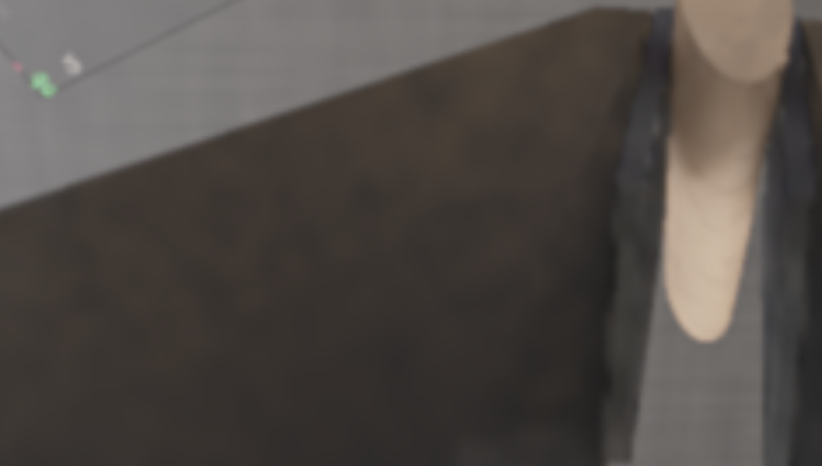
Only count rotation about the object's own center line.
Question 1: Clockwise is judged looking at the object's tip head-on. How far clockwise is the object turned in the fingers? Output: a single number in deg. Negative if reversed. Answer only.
+15

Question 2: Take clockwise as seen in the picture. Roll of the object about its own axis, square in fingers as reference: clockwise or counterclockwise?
counterclockwise

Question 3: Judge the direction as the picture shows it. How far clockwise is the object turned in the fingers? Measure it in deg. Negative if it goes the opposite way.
-15

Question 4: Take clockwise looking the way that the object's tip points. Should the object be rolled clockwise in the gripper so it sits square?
yes
